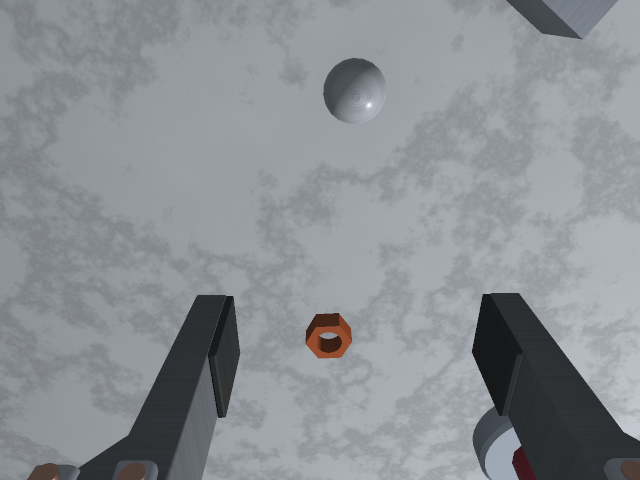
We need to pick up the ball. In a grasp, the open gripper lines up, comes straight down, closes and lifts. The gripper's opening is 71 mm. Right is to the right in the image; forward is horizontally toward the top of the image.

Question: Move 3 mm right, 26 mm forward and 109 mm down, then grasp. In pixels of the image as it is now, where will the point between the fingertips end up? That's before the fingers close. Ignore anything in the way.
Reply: (349, 138)

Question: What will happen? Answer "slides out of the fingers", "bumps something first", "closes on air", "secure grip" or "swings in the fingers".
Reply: slides out of the fingers

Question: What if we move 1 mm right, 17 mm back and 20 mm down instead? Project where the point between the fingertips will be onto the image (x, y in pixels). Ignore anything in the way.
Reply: (354, 326)

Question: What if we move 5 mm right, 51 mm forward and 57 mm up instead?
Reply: (440, 285)
